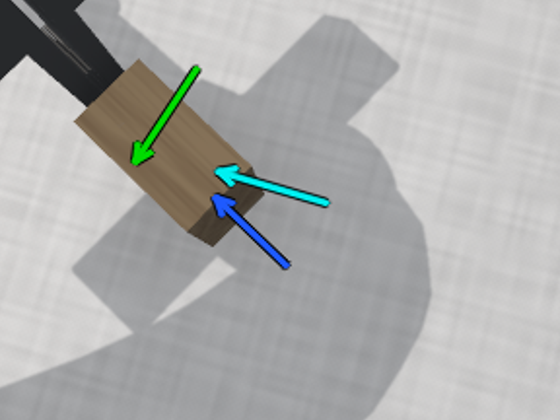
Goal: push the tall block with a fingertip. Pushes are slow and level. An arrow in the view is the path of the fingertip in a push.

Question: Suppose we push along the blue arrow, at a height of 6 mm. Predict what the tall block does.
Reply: It slides along with almost no turn.
